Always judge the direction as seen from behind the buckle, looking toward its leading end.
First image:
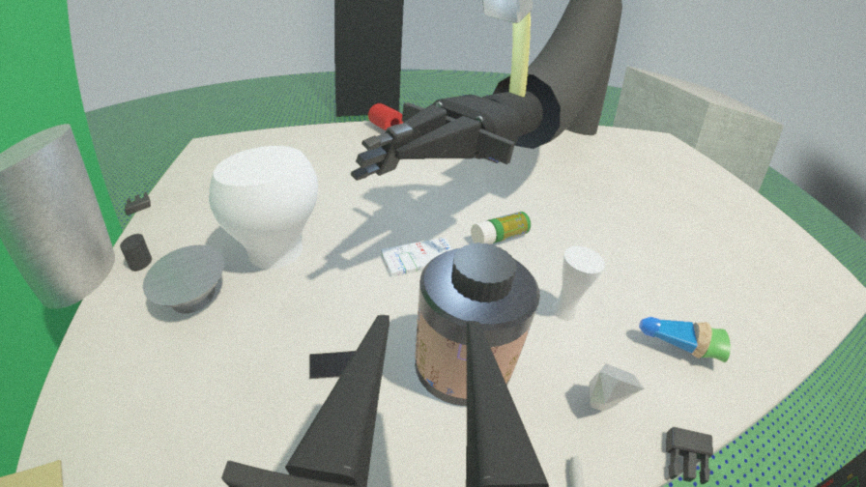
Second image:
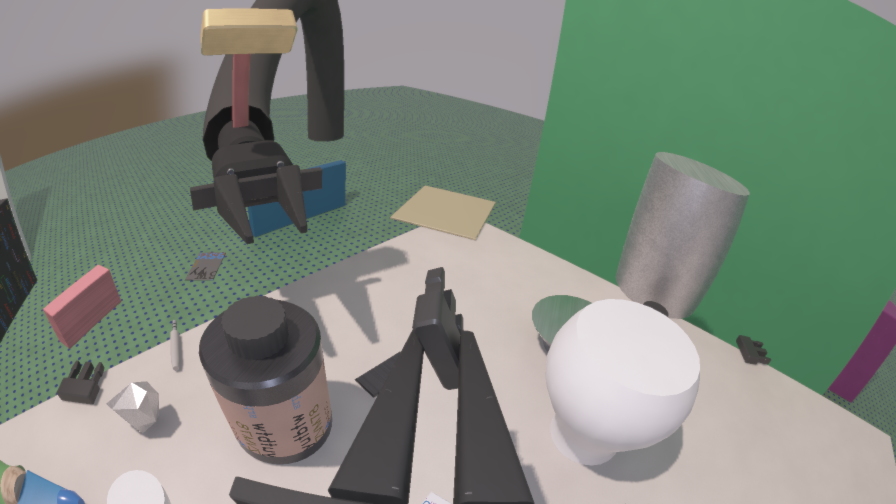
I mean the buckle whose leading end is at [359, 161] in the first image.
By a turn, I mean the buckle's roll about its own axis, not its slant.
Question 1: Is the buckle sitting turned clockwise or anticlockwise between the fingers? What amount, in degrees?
21 deg anticlockwise
